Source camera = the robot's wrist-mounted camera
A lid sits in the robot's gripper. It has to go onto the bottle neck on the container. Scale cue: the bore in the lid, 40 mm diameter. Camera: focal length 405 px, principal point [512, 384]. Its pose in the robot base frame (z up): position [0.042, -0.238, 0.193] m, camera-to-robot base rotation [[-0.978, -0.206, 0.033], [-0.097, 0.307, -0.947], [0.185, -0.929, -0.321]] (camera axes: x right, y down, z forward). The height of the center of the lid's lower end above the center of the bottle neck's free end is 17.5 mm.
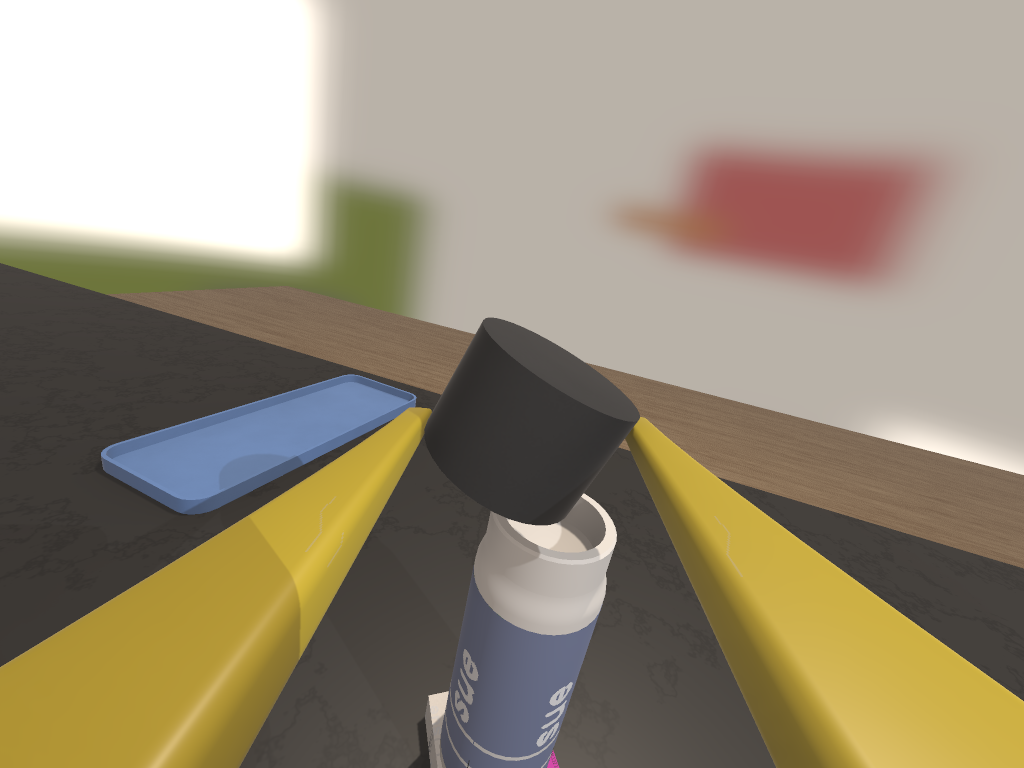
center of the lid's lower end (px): [499, 461]
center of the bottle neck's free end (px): [554, 514]
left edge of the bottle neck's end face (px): [496, 499]
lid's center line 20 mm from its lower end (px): [537, 402]
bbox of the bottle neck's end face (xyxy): [495, 480, 614, 560]
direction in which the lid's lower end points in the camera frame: [-0.50, 0.81, 0.30]
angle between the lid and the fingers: 89.9°
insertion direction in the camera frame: [-0.18, 0.93, 0.32]
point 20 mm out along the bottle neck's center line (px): [569, 456]
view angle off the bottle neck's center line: 55.3°
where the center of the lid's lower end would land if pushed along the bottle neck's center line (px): [489, 514]

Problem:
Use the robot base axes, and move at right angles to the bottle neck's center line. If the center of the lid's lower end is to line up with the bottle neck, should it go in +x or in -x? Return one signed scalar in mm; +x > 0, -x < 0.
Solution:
-19.1

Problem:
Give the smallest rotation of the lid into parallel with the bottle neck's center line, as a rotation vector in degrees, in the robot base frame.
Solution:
[-1, 19, 0]

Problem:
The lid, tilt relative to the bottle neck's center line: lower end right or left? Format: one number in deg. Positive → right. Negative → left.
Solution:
-19.2

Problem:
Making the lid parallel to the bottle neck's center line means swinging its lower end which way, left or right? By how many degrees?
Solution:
19.2° right

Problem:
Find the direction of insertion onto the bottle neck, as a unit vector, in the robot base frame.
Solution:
[0.00, 0.00, -1.00]

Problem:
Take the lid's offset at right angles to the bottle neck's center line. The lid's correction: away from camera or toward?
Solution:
Away from the camera.

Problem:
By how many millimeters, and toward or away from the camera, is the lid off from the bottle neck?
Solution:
8.0 mm toward the camera.

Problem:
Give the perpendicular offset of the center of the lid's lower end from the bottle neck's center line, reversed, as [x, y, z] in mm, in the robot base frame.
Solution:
[-19.1, -6.7, 0.0]

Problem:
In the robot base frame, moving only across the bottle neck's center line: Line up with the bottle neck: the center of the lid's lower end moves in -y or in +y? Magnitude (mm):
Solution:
6.7 mm -y
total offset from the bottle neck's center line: 20.2 mm
